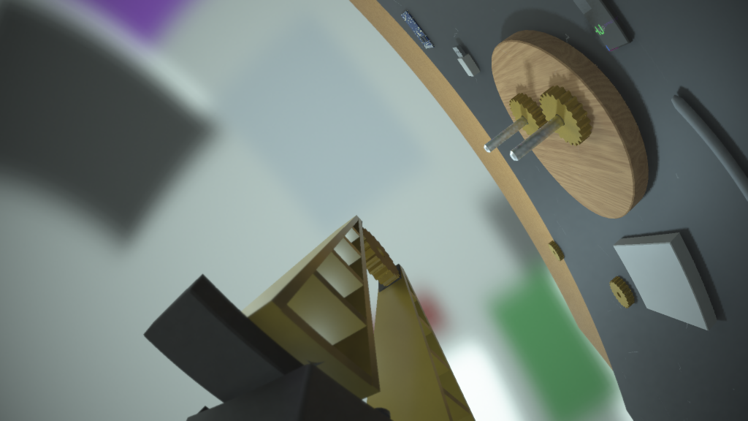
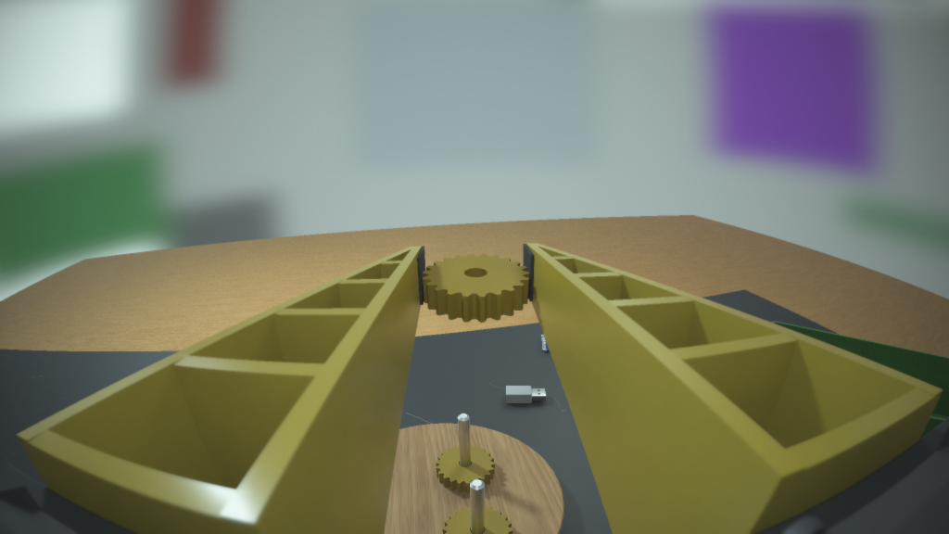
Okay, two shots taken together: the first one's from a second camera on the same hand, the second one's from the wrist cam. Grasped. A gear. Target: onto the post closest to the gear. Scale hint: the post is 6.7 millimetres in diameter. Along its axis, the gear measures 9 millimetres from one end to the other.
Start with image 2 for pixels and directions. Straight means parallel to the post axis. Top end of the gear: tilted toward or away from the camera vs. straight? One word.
toward
